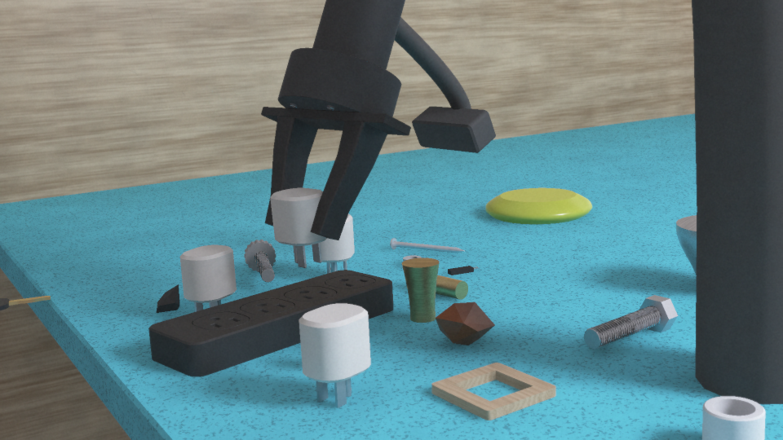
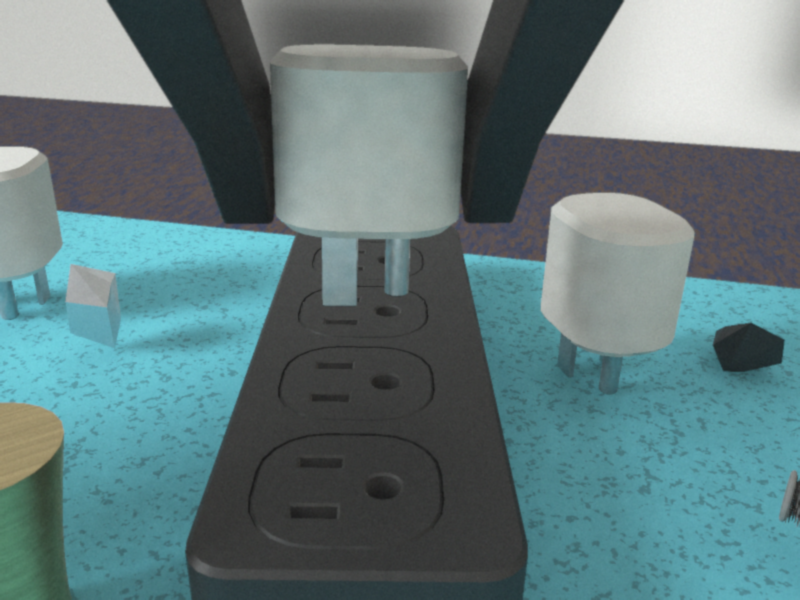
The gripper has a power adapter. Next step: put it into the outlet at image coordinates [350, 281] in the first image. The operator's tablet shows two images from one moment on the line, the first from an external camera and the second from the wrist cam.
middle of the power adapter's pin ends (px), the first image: (304, 263)
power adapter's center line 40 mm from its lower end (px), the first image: (298, 201)
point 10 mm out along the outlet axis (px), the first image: (349, 266)
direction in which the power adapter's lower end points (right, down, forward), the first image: [0.08, 0.97, 0.23]
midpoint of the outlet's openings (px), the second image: (347, 485)
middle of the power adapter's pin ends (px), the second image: (366, 293)
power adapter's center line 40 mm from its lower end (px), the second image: (369, 84)
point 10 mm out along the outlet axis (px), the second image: (347, 435)
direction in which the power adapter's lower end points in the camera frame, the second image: [-0.03, 0.92, 0.39]
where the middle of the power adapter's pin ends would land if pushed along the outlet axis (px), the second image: (366, 377)
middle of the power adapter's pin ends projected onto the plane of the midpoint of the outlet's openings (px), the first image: (306, 293)

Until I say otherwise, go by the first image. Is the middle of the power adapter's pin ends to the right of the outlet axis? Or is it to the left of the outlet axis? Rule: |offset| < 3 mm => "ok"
left

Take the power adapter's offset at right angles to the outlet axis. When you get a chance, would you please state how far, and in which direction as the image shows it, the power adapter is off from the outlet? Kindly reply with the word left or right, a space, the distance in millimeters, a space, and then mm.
left 28.0 mm

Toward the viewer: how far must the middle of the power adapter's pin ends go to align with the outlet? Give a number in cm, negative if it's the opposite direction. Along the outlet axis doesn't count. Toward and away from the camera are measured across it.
-2.07

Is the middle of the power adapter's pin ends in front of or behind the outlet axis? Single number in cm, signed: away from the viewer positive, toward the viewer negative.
-2.07

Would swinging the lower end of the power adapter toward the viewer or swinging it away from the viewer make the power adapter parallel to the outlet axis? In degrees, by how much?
toward, 1°

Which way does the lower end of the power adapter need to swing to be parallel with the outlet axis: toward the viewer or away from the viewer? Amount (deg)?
toward, 1°

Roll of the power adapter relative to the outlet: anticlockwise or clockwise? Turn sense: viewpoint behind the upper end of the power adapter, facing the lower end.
anticlockwise

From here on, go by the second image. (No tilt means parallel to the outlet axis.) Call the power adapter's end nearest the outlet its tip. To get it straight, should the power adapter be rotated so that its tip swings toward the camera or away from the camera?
Away from the camera
